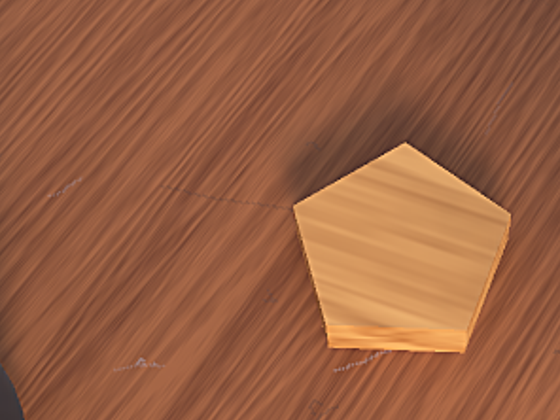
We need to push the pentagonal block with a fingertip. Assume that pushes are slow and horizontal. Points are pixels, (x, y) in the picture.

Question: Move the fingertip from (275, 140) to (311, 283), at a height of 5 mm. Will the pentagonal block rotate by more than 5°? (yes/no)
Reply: yes
